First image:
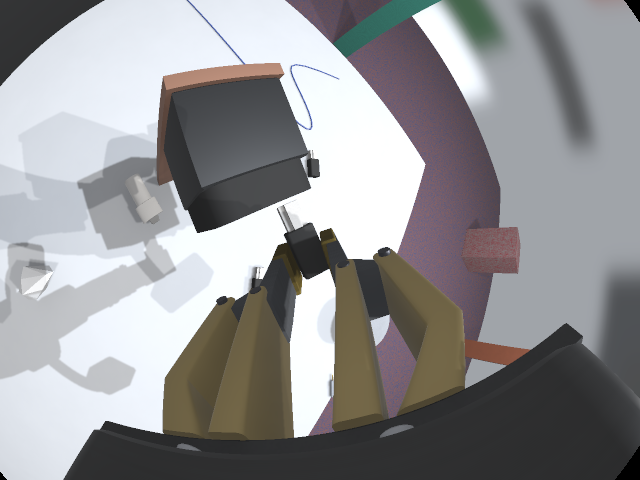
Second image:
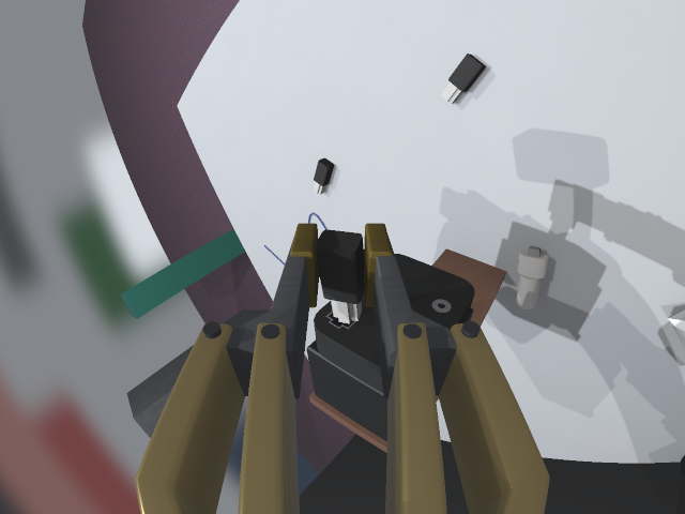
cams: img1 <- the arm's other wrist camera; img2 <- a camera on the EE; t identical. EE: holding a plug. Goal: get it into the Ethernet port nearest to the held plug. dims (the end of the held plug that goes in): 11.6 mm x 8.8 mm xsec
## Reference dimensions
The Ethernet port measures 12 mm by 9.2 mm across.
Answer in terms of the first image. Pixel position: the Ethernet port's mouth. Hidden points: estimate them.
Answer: (288, 196)
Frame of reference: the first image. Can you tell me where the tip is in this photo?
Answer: (286, 204)
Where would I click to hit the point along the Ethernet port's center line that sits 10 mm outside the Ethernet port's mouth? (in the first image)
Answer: (295, 213)
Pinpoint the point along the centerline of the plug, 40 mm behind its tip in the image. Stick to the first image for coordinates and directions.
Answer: (315, 267)
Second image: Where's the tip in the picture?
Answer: (347, 314)
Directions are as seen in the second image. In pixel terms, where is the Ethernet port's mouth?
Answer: (342, 317)
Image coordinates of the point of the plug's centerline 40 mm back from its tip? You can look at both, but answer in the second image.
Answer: (339, 246)
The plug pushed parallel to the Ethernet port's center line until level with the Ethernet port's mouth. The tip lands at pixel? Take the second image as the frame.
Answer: (348, 319)
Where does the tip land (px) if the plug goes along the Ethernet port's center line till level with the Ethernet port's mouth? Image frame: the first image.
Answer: (284, 198)
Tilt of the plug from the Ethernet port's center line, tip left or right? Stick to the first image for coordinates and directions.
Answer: left
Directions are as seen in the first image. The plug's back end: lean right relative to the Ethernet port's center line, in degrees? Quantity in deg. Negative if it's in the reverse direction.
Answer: 3
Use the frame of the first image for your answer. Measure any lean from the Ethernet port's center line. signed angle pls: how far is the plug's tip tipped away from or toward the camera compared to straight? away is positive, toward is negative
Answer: +6°
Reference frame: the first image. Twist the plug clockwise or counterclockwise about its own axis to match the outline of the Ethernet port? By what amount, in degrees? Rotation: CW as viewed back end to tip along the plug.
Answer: clockwise, 20°
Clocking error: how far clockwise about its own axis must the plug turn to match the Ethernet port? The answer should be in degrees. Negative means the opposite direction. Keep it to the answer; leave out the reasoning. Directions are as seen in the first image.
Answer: 20
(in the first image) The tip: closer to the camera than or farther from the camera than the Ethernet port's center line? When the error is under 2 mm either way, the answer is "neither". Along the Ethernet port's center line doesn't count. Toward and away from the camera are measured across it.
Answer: neither
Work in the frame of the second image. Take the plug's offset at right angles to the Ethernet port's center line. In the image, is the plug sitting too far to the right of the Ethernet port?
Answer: Yes
